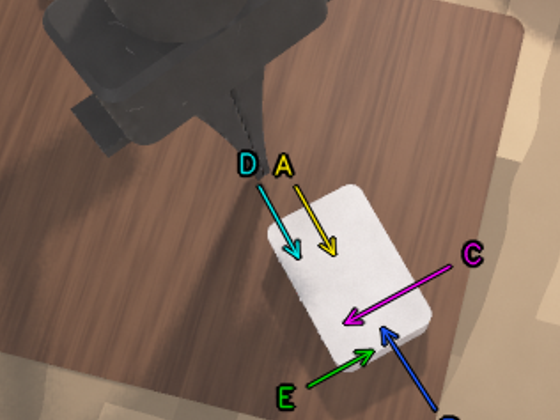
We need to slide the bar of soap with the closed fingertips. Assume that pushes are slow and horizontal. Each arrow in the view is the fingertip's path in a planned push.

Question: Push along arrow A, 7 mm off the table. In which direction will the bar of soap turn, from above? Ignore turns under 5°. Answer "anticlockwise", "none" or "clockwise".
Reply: none

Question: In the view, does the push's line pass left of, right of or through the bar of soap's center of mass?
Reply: Through it

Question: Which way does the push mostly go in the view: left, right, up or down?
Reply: down

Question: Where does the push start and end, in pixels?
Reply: From (295, 186) to (333, 254)
